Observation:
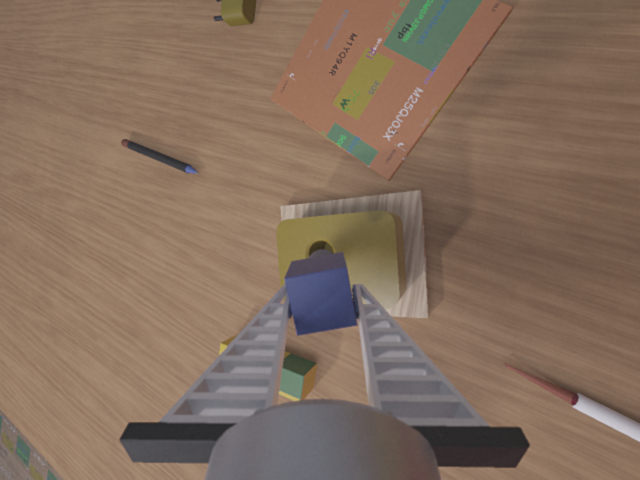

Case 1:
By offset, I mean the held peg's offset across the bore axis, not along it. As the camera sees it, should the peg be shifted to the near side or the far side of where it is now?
the far side
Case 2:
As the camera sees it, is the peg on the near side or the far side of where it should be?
the near side
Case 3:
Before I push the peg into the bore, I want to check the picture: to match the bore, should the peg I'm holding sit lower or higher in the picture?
higher
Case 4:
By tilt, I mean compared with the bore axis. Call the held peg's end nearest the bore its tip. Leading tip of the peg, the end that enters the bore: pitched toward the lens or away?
Away
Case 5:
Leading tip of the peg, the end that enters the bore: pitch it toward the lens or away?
Toward the lens
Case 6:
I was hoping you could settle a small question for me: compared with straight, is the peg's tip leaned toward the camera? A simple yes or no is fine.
No
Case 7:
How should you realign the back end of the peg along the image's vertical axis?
Tilt it up
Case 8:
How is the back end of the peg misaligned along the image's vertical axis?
Tilted down
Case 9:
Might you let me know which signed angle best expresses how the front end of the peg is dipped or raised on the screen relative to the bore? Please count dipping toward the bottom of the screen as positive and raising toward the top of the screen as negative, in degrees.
-13.2°
